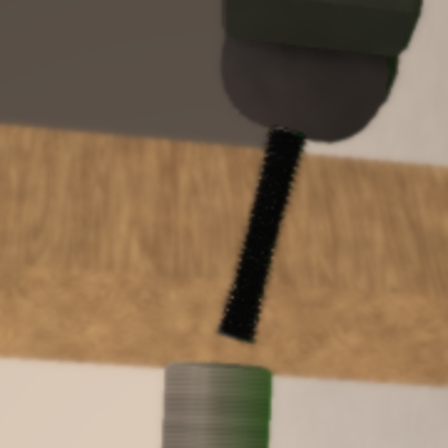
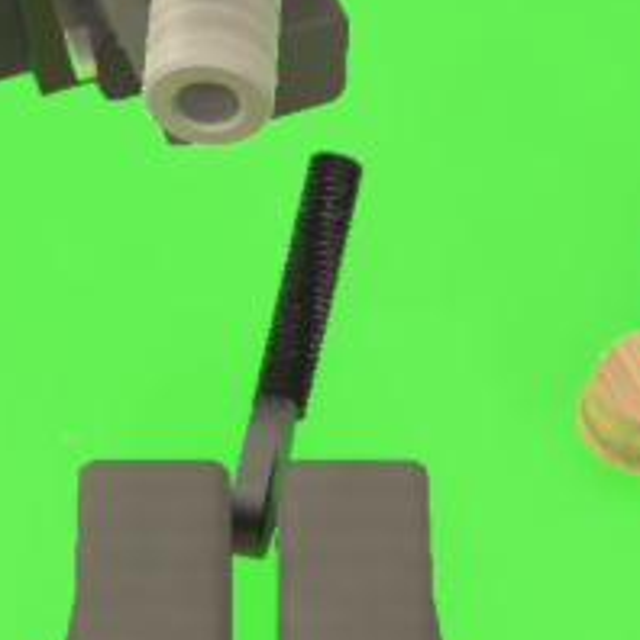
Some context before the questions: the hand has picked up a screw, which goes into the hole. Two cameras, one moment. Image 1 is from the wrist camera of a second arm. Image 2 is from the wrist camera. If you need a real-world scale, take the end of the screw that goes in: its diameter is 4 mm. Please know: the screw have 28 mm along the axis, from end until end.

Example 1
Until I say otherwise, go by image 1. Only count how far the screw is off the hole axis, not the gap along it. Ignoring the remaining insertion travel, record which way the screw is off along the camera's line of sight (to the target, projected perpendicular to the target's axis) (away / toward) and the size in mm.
Away, 9.0 mm
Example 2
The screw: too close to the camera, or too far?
Too far
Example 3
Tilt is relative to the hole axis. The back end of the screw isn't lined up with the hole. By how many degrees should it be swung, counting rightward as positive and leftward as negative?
-12°
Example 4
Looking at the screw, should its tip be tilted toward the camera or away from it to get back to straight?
toward
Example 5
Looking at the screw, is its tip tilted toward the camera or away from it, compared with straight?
away
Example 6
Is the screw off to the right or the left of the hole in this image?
The right
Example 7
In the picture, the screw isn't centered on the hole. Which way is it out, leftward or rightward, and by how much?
Rightward, 1.3 mm
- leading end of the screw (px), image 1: (235, 338)
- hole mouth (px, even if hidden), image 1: (219, 365)
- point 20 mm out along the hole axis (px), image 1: (231, 115)
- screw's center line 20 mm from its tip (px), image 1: (294, 109)
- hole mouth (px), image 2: (208, 107)
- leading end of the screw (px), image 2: (337, 163)
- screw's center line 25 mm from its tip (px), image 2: (255, 510)
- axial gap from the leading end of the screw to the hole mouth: 3.1 mm
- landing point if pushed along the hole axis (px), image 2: (338, 126)
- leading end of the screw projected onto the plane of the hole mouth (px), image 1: (233, 372)
